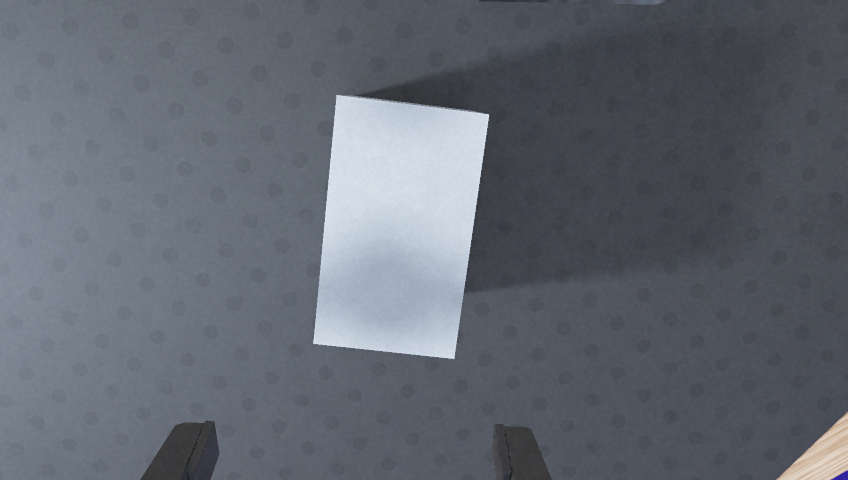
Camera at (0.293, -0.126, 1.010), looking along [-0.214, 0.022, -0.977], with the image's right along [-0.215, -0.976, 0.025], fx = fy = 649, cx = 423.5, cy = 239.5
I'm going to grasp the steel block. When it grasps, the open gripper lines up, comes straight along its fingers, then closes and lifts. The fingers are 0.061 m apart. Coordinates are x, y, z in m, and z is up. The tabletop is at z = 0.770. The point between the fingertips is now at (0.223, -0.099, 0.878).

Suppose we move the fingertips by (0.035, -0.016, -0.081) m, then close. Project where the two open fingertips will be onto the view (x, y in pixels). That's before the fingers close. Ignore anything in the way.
(305, 208) and (489, 211)

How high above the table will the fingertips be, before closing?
0.027 m

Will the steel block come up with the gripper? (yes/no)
yes

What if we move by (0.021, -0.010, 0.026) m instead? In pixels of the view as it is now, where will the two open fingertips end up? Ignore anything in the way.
(195, 393) and (542, 397)

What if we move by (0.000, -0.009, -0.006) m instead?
(264, 414) and (527, 417)

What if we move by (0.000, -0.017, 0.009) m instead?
(282, 443) and (575, 446)

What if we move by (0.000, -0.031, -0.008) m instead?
(359, 390) and (619, 393)

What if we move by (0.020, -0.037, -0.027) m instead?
(366, 282) and (604, 286)
